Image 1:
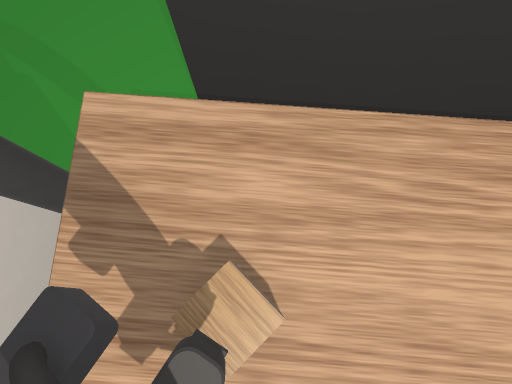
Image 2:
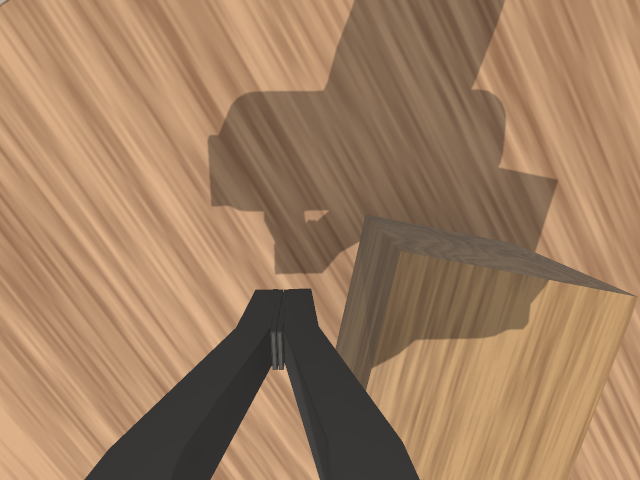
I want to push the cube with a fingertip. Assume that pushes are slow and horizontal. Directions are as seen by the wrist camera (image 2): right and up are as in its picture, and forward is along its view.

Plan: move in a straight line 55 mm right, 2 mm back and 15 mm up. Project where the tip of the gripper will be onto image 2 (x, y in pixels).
(446, 261)

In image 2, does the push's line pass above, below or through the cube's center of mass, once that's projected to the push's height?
Above it

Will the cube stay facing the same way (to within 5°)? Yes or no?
No
